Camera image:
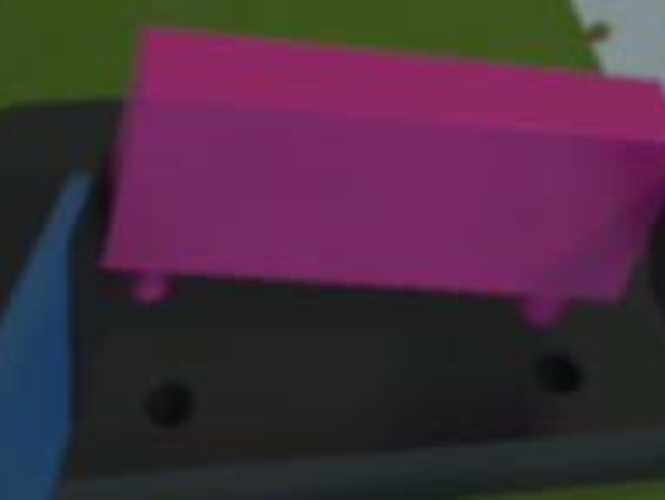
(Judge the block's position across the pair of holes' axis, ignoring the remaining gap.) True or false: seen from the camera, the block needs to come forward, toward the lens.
True
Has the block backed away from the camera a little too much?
Yes
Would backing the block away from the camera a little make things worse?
Yes
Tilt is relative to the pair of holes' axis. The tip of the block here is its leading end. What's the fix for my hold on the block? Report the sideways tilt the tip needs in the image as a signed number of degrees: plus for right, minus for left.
9°
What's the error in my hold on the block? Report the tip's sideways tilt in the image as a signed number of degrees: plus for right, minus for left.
-9°
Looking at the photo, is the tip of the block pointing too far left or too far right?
It's pointing too far left.
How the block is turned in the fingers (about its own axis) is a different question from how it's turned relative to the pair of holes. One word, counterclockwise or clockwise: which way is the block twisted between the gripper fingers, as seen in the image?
counterclockwise
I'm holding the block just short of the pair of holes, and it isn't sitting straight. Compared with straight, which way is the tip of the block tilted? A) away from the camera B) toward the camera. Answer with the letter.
B
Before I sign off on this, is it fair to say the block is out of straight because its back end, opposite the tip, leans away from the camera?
Yes
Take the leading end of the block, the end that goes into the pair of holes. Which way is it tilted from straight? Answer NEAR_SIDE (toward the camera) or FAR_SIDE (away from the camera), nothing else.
NEAR_SIDE
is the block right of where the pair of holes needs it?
no
